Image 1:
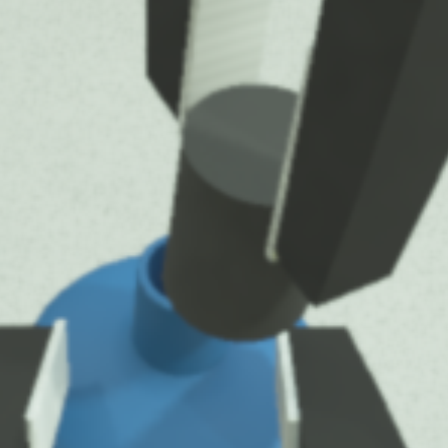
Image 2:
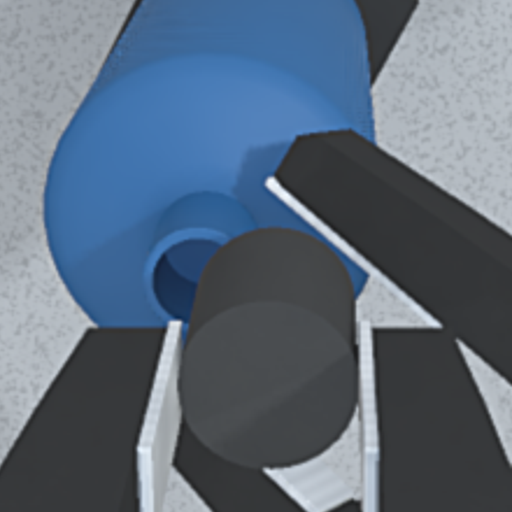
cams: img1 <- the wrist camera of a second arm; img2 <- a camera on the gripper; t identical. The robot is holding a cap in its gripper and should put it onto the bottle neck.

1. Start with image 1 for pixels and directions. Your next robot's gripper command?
Shift the cap 5.6 mm to the left and 6.5 mm further from the camera. Then guide it straight on.
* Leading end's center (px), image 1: [237, 282]
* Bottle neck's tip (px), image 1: [189, 270]
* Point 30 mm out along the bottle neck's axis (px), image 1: [215, 78]
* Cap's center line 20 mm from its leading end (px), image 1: [264, 153]
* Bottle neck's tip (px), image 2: [198, 282]
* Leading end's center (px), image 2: [275, 301]
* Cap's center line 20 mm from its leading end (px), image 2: [269, 379]
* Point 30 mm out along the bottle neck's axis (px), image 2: [171, 402]
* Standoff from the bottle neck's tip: 7.2 mm
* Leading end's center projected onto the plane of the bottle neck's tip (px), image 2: [277, 276]
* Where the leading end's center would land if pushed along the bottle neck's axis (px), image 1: [229, 322]
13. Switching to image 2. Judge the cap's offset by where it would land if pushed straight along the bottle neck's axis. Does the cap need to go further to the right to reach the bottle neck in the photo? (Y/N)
N
